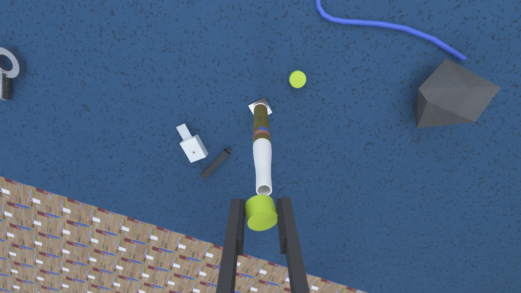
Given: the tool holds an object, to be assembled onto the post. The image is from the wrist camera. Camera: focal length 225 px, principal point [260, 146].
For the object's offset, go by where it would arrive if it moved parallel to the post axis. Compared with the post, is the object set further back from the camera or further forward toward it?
Further forward
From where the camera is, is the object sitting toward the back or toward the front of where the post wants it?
front
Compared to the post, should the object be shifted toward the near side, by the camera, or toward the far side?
Toward the far side, 2 mm.
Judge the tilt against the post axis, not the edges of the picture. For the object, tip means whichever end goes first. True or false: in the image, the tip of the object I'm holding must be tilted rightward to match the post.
True
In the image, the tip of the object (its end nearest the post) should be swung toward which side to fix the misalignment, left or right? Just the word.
right
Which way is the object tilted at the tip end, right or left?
Left
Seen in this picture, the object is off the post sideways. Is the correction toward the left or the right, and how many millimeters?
Toward the right, 3 mm
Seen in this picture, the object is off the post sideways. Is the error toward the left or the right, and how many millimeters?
Toward the left, 3 mm
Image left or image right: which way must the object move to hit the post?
Image right
